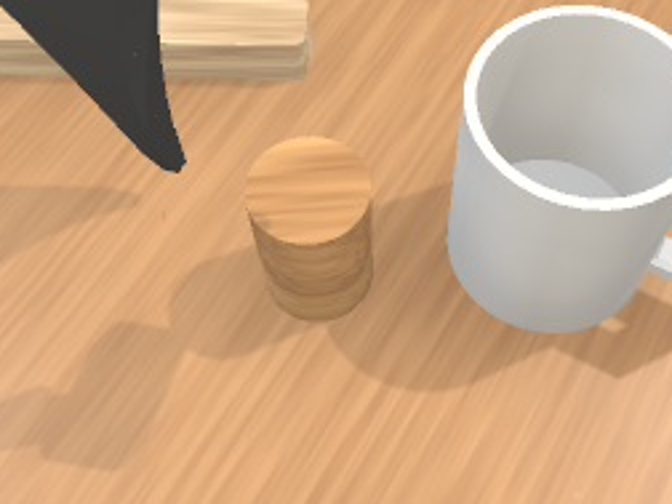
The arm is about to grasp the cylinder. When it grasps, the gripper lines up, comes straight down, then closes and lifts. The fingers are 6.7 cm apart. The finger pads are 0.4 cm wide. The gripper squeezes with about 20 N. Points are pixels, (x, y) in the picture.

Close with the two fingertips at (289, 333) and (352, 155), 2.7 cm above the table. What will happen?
It's held firmly, and lifts cleanly.
